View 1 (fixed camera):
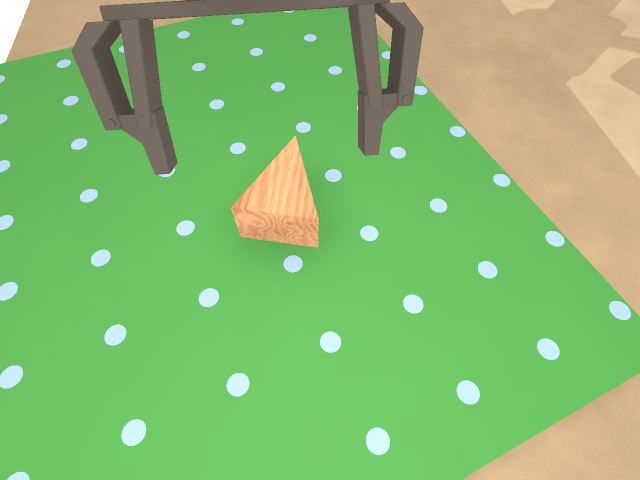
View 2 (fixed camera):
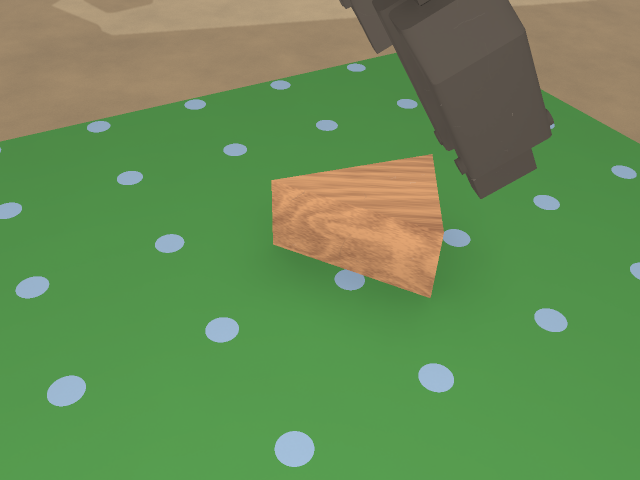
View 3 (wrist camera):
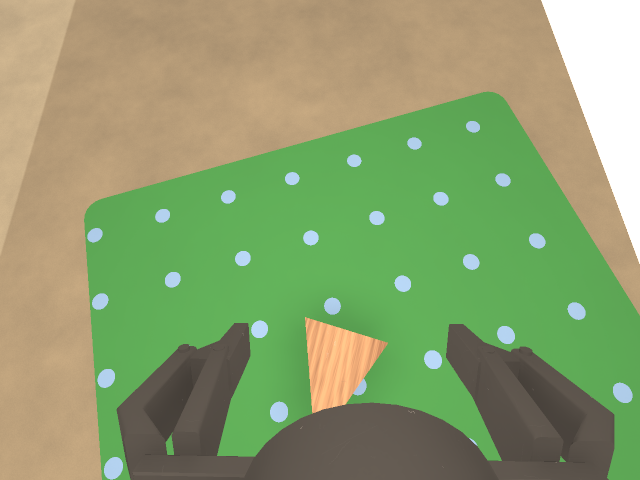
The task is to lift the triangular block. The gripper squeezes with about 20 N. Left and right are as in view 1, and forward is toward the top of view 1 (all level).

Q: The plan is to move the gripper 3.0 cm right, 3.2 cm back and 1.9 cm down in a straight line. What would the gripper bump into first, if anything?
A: Nothing
